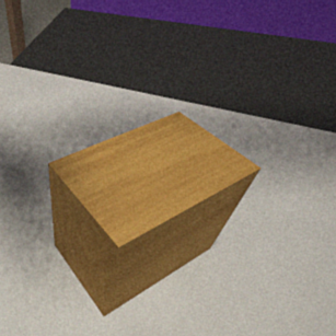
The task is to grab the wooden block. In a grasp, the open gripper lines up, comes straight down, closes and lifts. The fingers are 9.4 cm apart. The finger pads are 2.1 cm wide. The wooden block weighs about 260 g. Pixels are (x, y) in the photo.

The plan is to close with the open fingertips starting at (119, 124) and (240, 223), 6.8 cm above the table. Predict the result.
It's held firmly, and lifts cleanly.
